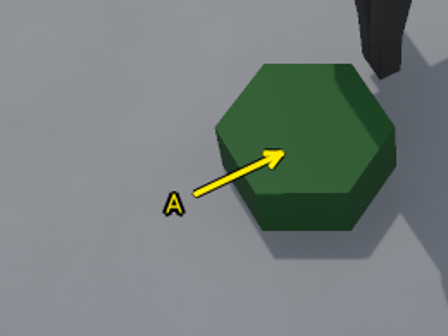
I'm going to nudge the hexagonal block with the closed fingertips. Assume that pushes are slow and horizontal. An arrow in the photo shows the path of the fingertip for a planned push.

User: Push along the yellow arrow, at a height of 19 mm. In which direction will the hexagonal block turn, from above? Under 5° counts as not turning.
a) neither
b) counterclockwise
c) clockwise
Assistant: a

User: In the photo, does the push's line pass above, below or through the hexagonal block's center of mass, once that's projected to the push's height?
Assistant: Through it

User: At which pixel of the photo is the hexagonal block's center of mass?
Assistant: (307, 147)

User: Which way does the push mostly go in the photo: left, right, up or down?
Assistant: right

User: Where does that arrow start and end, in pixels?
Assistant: From (195, 193) to (280, 153)
